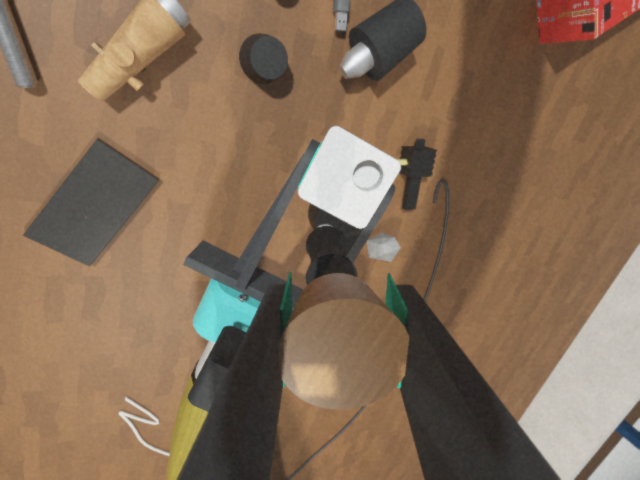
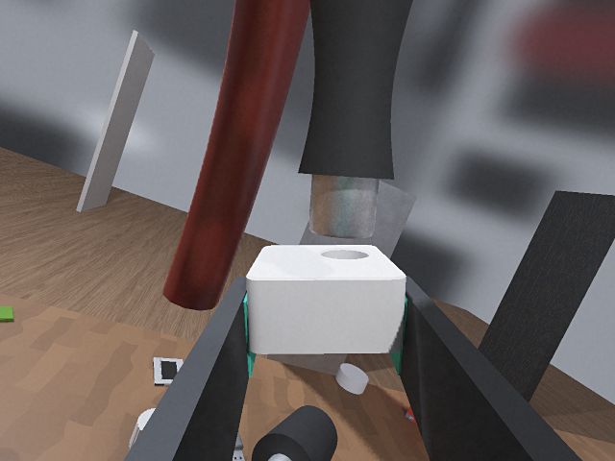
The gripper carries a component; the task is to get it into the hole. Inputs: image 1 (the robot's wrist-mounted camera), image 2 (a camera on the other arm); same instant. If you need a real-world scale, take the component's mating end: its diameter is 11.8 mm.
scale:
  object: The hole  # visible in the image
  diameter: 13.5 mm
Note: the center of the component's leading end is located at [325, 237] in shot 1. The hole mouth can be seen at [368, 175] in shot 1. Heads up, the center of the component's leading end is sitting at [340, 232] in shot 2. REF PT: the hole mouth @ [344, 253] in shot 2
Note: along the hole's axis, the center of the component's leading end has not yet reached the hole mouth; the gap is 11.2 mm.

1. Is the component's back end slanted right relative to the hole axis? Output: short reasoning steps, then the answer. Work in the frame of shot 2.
Tip at [340, 232]
30 mm back along its center line: [355, 53]
If it were straight, that would be at [343, 55]
The difference has a component of 12.6 px right
At about 6.08 px/mm, that's 12.6 / 6.08 = 2.1 mm
Its back end leans asin(2.1 / 30) = 4° that way, so its tip points left
Answer: Yes
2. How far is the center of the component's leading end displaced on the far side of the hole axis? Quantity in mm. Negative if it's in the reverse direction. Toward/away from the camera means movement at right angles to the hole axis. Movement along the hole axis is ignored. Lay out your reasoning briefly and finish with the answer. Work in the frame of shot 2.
Tip at [340, 232], hole at [344, 253]
Gap along the axis ≈ 11.2 mm
Pushed straight in, it lands at [339, 290]
Its miss has a component of 36.2 px towards the camera
Scale that way ≈ 1.16 px/mm
Offset = 36.2 / 1.16 = 31.2 mm
Answer: -31.2
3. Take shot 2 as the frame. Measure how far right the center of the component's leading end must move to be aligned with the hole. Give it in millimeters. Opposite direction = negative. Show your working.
Tip at [340, 232], hole at [344, 253]
Gap along the axis ≈ 11.2 mm
Pushed straight in, it lands at [339, 290]
Its miss has a component of 4.2 px left
Scale that way ≈ 4.28 px/mm
Offset = 4.2 / 4.28 = 1.0 mm
Answer: 1.0
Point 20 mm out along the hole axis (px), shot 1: [375, 181]
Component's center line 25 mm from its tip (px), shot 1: [328, 260]
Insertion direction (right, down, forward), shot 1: [0.01, -0.30, 0.95]
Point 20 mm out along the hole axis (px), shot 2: [345, 181]
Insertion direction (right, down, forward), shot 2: [0.00, 0.99, 0.16]
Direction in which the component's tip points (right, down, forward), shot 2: [-0.06, 0.98, 0.18]
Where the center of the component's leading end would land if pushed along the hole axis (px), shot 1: [325, 230]
